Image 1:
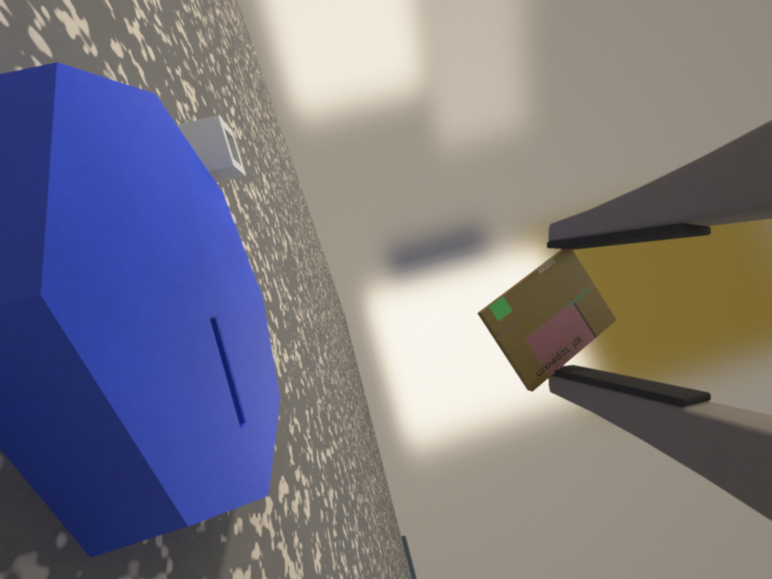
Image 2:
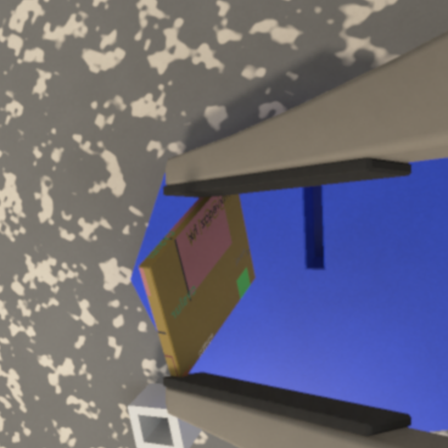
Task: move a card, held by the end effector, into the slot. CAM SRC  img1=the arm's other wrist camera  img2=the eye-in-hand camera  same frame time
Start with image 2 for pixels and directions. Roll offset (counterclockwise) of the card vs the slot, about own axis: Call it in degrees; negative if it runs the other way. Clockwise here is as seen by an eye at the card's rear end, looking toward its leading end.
0.0
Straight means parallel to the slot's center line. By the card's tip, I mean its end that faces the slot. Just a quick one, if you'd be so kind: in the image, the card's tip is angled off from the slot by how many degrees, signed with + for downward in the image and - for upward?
-19.9°
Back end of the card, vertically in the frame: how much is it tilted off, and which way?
19.9°, down
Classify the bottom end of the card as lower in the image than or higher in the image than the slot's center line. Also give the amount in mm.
Higher, 14.1 mm
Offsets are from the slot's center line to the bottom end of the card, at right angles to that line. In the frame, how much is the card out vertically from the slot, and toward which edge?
14.1 mm, toward the top edge
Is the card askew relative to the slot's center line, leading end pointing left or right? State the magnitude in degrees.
Right, 4.0°
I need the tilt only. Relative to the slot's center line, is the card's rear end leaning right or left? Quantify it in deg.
Left, 4.0°
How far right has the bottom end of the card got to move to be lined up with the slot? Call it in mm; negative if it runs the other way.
4.1
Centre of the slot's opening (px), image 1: (228, 371)
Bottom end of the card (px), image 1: (504, 352)
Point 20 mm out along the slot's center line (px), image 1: (312, 347)
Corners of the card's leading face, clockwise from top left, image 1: (476, 313), (480, 313), (532, 392), (527, 390)
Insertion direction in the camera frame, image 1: [-0.96, 0.27, -0.09]
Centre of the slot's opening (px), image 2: (313, 223)
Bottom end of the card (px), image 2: (240, 225)
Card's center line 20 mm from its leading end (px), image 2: (193, 285)
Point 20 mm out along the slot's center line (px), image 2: (298, 241)
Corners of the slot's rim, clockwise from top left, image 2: (302, 177), (321, 176), (323, 269), (306, 268)
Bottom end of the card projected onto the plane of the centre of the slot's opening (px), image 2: (308, 170)
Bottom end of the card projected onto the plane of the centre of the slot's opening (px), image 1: (246, 430)
